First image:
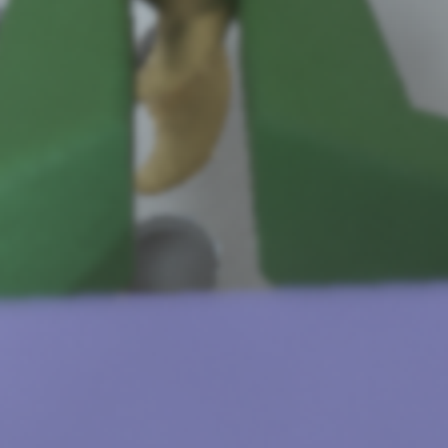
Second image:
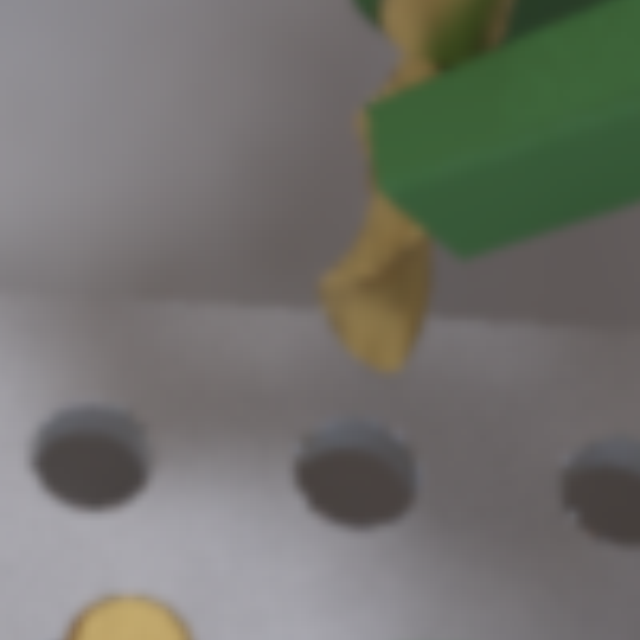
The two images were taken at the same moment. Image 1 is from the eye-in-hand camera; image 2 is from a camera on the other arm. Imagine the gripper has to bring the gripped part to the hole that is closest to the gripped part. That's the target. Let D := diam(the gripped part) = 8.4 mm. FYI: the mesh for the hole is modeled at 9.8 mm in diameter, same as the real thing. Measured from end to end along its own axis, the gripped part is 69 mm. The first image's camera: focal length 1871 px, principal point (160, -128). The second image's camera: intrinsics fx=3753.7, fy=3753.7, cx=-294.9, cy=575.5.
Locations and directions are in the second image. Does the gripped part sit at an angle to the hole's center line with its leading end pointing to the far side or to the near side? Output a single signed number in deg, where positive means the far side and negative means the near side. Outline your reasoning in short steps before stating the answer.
If it were straight, the gripped part would be seen about 32° from end-on
It's seen about 34° from end-on
Its upper end leans 34 - 32 = 2° to the far side, so its leading end points to the near side
So: -2
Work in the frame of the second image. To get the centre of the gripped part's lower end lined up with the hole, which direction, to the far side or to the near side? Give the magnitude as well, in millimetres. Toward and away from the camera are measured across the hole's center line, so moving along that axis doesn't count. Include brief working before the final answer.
The second image: leading end at (363, 333), hole at (357, 473)
The first image: leading end at (174, 165), hole at (167, 263)
Let g be the gap along the axis, d the offset away from the second image's camera, and s the offset to the right in the second image
s ≈ -2.5 mm
In the second image it looks 10.3 mm out along the axis: 0.5 g + 0.87 d + 0.01 s = 10.3
In the first image it looks 1.3 mm across the axis (right is positive): 0.92 d - 0.38 s = 1.3
Solving: g = 20.0 mm, d = 0.4 mm
So: Near side, 0.4 mm
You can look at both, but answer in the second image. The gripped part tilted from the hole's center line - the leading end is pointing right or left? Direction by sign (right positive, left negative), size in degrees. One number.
+1
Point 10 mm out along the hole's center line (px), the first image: (164, 229)
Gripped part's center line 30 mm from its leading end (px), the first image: (182, 17)
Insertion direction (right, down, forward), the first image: [0.03, 0.49, 0.87]
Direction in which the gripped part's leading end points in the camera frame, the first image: [-0.01, 0.49, 0.87]
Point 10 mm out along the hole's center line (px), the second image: (375, 411)
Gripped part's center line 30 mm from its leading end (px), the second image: (423, 93)
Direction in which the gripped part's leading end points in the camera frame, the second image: [0.01, 0.49, 0.87]
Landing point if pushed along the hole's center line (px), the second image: (327, 460)
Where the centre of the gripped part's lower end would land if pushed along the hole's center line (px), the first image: (179, 239)
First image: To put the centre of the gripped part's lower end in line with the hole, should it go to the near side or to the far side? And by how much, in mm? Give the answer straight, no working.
Near side, 2.2 mm
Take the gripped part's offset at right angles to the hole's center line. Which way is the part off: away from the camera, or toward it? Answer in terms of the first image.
away
